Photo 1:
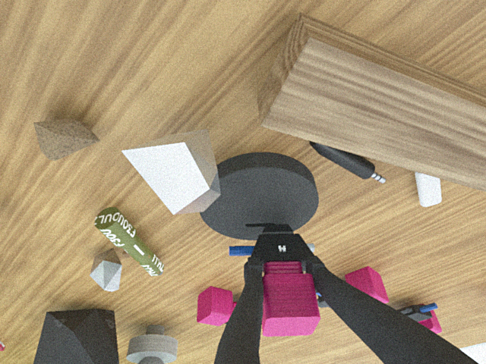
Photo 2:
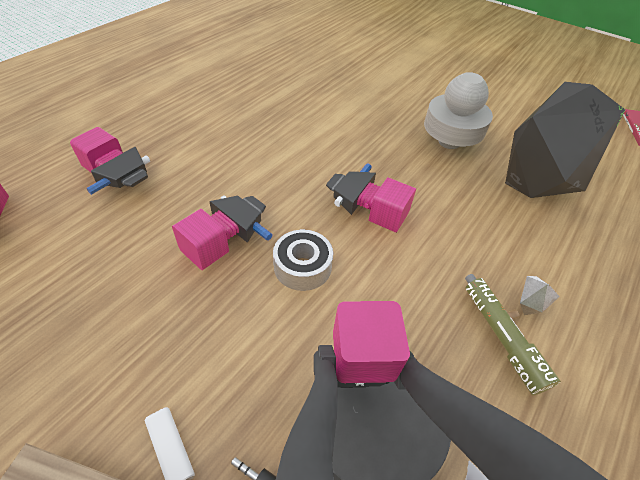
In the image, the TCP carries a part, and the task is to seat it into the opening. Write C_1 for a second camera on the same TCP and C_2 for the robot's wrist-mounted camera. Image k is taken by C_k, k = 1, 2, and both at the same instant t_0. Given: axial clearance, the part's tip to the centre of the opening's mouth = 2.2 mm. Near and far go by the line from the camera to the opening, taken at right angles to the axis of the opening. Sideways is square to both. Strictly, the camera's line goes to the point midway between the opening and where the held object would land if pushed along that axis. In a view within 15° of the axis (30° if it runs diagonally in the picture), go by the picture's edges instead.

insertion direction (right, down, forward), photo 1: [-0.04, -0.75, 0.66]
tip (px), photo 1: (277, 225)

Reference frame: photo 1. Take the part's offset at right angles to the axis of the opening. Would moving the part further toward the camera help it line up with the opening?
No
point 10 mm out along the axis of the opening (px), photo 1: (261, 239)

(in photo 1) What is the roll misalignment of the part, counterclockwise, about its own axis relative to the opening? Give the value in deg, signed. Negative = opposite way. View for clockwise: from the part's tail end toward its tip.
0
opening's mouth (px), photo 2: (371, 380)
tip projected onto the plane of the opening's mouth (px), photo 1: (276, 222)
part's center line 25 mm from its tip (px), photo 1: (282, 263)
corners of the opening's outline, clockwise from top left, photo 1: (245, 223), (275, 223), (275, 226), (245, 227)
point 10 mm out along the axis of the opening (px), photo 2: (374, 372)
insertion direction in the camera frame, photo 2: [-0.04, 0.63, 0.78]
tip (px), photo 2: (353, 385)
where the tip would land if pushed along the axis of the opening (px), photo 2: (352, 386)
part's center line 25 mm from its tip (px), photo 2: (360, 364)
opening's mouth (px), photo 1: (260, 225)

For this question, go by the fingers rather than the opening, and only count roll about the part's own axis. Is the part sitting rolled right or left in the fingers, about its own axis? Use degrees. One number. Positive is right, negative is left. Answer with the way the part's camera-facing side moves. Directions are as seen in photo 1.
0
